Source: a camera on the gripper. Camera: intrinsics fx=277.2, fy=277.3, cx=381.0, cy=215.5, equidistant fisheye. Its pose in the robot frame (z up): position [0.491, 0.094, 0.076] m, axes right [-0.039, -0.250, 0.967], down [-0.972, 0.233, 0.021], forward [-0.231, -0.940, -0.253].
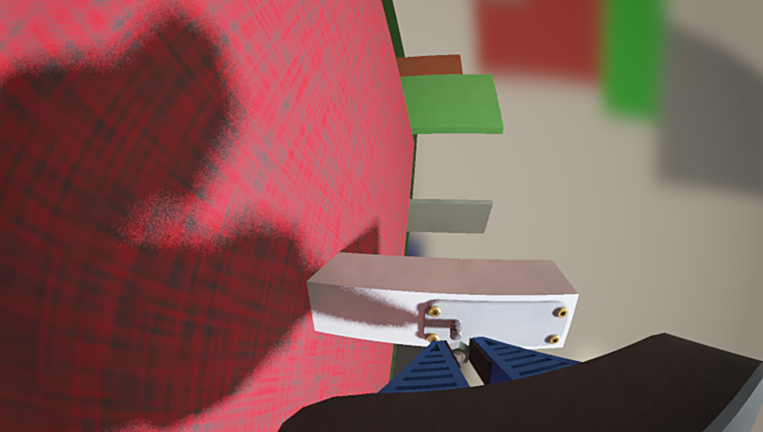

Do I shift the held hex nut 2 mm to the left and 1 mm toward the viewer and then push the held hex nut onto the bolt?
Not yet. Tilt the held hex nut's rear end 6 deg to the right, pivoting on its leading end. Then make that move, and push it straight on.
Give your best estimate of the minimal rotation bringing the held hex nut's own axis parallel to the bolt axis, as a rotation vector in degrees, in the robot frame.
[6, 0, -1]
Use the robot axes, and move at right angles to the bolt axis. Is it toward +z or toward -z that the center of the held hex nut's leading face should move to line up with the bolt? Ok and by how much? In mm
-z, 2 mm
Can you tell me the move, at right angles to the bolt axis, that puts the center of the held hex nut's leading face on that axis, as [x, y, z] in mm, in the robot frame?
[0.6, 0.0, -1.8]
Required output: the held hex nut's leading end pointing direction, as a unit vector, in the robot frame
[0.02, -0.99, 0.11]
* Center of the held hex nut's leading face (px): [459, 349]
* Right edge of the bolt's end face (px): [461, 336]
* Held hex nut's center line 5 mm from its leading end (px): [457, 356]
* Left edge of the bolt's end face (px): [449, 336]
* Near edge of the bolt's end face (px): [455, 331]
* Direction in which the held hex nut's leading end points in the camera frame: [0.35, -0.25, 0.90]
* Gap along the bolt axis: 9 mm
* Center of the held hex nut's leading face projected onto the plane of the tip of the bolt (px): [459, 337]
